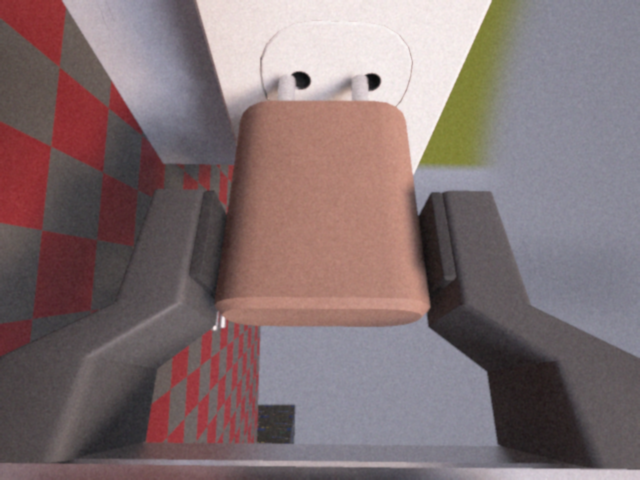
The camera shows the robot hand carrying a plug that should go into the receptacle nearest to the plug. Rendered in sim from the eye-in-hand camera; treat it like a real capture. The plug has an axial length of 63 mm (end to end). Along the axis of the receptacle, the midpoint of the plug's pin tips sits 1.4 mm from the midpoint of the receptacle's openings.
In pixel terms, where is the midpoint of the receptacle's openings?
(335, 81)
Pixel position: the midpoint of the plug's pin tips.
(323, 80)
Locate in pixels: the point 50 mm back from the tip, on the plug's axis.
(322, 255)
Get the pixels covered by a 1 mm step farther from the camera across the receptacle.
3.1
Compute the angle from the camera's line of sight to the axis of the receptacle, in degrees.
40 degrees
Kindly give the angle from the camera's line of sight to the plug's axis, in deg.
40 degrees
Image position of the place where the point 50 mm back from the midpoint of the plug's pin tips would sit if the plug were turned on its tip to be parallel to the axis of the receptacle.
(322, 254)
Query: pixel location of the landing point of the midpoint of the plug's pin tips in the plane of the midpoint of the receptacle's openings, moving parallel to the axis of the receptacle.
(323, 76)
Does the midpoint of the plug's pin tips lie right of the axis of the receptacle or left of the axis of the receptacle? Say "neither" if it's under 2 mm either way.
left
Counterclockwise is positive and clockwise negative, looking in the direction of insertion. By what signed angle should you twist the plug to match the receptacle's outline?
-2°
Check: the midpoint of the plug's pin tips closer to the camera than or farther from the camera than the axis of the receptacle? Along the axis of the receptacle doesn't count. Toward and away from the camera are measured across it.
closer
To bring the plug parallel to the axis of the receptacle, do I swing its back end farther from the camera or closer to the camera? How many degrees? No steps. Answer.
closer, 1 degree
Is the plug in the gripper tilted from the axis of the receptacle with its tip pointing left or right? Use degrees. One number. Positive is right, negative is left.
0
